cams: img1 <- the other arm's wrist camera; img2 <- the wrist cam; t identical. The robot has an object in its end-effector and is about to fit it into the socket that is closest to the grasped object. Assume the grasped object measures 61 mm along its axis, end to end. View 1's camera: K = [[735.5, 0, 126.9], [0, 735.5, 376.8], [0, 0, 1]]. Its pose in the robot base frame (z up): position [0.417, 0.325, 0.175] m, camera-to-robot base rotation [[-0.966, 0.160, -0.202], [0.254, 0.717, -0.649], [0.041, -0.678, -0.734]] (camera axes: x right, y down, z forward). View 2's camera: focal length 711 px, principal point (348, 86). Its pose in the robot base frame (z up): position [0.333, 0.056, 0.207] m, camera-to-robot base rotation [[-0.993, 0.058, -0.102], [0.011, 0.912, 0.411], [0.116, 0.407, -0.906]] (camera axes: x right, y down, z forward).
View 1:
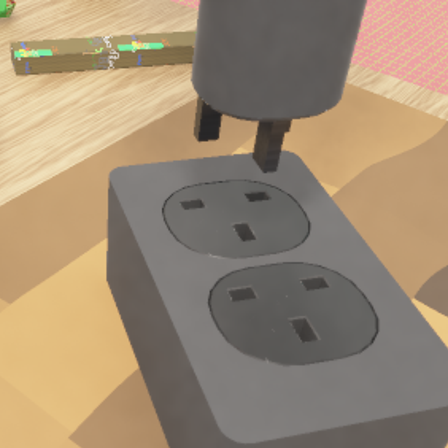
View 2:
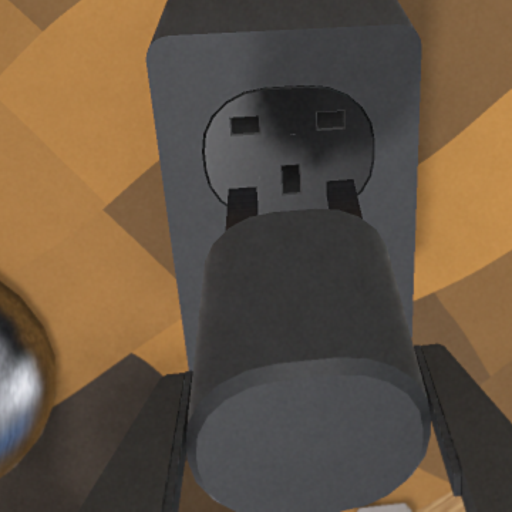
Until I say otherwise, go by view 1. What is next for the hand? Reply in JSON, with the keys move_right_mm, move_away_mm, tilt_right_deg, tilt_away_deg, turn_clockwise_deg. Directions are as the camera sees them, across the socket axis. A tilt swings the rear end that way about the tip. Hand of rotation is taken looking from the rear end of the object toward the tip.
{"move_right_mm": -1.7, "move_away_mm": 4.1, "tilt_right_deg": 0, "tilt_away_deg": 0, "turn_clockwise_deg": 0}
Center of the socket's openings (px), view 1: (235, 216)
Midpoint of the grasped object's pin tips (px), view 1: (253, 151)
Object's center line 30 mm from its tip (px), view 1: (273, 43)
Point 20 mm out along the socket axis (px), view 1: (246, 159)
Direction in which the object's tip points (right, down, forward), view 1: [-0.04, 0.68, 0.73]
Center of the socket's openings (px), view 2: (290, 155)
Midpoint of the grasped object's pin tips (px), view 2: (293, 224)
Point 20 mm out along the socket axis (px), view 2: (293, 196)
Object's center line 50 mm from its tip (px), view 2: (307, 396)
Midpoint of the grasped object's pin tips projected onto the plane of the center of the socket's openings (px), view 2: (289, 169)
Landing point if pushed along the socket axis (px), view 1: (240, 225)
